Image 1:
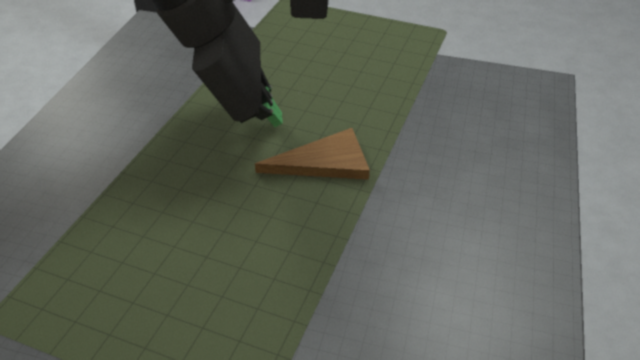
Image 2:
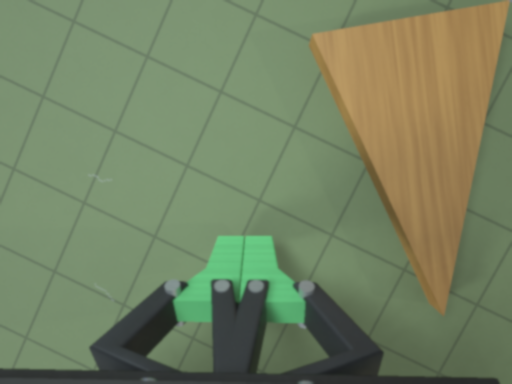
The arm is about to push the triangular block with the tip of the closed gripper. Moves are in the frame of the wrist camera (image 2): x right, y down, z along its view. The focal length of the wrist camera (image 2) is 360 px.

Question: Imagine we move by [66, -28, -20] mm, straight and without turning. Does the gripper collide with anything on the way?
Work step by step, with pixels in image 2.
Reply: Path of the gripper's tip: [245, 245] to [452, 165]
Height above the table: 8 mm to 23 mm
Nothing is in the way.
Answer: No

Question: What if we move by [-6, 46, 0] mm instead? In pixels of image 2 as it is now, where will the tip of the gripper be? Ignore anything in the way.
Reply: [229, 368]
